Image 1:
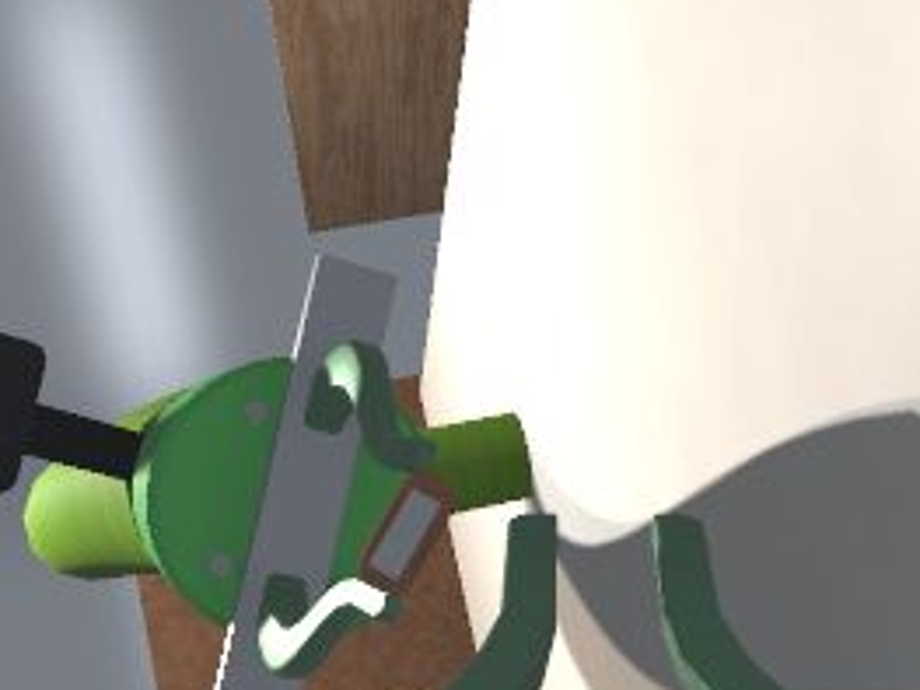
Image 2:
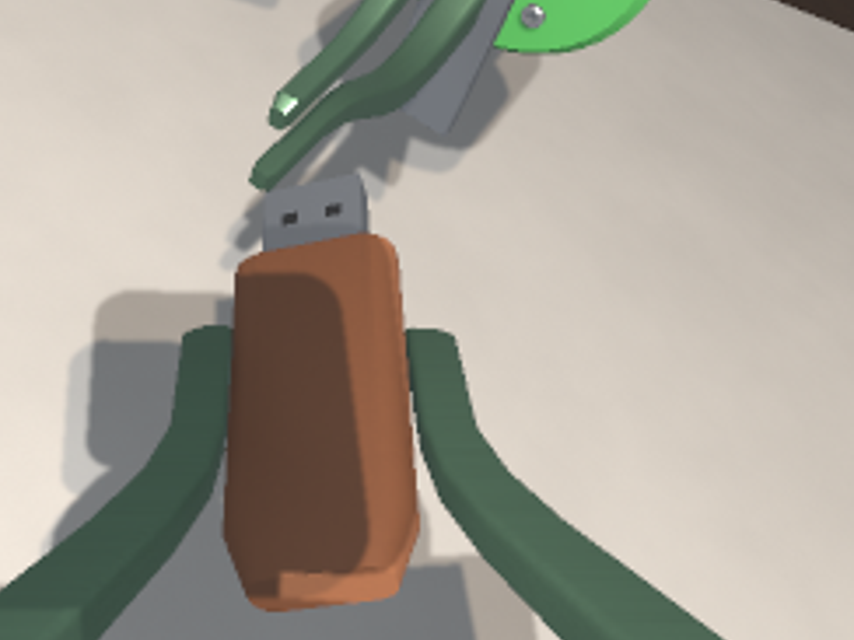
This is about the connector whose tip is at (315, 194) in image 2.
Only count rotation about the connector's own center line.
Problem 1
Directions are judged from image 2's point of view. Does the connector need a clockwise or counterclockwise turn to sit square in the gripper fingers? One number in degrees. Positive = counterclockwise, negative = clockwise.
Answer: -17
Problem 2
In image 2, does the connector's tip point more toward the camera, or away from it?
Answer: away
